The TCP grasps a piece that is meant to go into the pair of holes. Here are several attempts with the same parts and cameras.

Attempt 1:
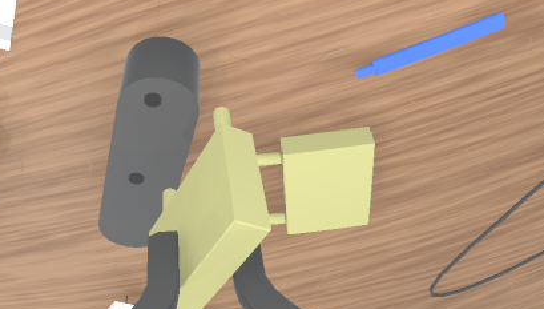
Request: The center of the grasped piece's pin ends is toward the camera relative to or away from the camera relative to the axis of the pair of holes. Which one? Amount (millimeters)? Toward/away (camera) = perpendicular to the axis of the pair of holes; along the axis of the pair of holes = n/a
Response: toward, 6.4 mm
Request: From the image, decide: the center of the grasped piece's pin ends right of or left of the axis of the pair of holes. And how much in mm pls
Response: right, 16.2 mm
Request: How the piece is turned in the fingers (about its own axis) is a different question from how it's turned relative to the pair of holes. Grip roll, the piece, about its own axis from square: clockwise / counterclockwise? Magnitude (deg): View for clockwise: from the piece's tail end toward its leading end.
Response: clockwise, 30 degrees
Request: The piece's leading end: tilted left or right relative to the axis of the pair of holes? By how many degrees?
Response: left, 4 degrees

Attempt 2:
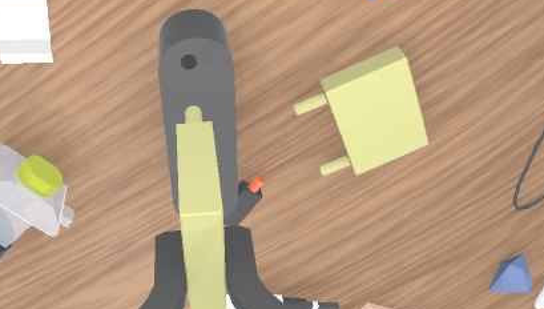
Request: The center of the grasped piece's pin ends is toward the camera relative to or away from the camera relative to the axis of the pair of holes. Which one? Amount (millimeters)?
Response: 0.0 mm
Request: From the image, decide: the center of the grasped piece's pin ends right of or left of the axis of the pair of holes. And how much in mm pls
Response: 0.0 mm
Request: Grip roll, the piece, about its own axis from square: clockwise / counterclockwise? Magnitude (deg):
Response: 0 degrees
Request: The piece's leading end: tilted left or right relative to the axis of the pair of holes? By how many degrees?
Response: 0 degrees

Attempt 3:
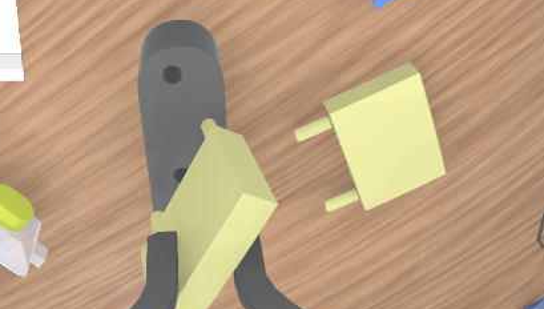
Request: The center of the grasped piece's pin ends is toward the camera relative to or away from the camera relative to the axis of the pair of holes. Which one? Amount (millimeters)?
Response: away, 13.5 mm
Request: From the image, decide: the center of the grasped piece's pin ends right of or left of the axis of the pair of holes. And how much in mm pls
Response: right, 1.0 mm
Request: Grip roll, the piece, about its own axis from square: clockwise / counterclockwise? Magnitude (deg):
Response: clockwise, 31 degrees
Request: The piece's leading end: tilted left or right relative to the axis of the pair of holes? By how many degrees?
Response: left, 7 degrees

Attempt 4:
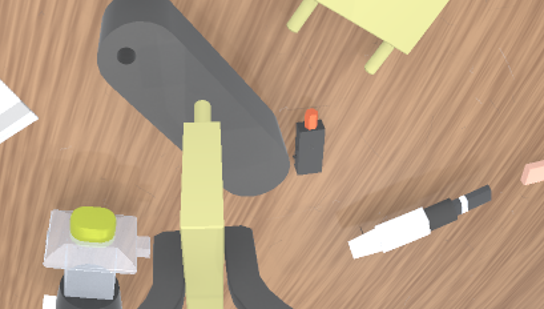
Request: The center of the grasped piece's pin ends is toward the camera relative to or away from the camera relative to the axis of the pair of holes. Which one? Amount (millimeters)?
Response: away, 13.4 mm
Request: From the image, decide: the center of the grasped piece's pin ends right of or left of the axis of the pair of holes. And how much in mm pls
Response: right, 10.1 mm
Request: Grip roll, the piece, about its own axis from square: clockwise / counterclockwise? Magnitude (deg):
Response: clockwise, 1 degree
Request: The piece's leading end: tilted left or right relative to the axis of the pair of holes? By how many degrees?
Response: right, 5 degrees

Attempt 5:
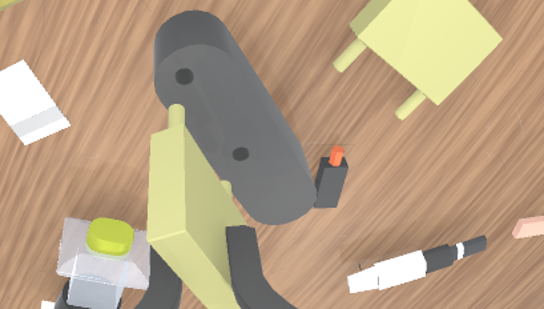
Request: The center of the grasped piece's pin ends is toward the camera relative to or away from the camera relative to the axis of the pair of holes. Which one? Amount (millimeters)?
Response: away, 4.3 mm
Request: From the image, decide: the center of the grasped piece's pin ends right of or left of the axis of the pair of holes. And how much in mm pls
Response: left, 5.1 mm
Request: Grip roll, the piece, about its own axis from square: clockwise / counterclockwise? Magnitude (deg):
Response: counterclockwise, 21 degrees
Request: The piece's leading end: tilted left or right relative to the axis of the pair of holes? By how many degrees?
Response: right, 2 degrees

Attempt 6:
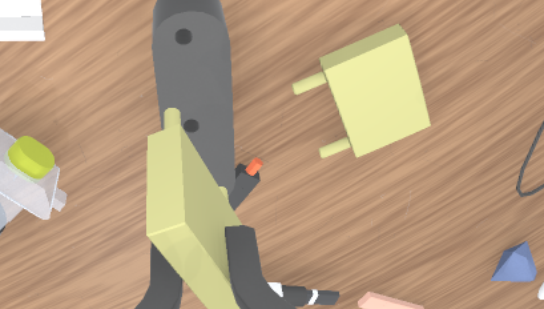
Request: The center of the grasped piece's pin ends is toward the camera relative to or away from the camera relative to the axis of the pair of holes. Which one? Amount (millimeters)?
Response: away, 7.8 mm
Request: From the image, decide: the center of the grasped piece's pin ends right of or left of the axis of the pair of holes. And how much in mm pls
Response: right, 1.3 mm
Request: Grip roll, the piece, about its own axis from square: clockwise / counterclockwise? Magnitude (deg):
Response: counterclockwise, 21 degrees
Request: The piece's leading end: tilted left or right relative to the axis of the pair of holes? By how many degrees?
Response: 0 degrees

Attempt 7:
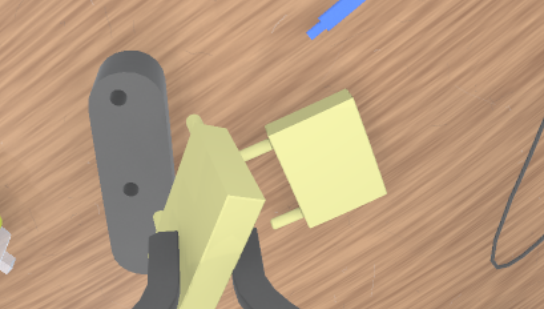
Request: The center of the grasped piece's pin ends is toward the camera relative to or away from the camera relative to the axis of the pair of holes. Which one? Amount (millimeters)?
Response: toward, 3.3 mm
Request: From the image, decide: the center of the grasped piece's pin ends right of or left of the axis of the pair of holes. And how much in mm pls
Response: right, 17.3 mm
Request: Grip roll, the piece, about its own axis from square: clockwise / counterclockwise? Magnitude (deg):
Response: clockwise, 22 degrees
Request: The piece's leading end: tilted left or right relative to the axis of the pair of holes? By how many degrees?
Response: left, 11 degrees

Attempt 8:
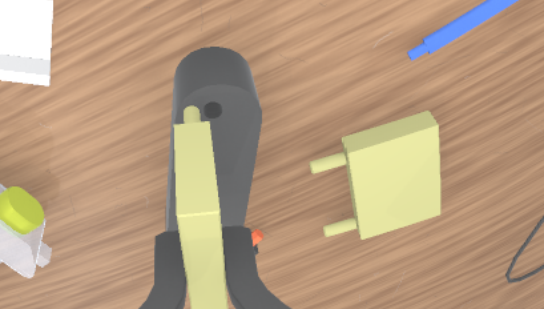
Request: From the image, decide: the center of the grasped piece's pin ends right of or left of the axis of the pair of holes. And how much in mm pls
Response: left, 3.2 mm
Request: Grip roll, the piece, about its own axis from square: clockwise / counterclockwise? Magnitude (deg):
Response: counterclockwise, 2 degrees
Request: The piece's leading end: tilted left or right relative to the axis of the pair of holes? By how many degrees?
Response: 0 degrees
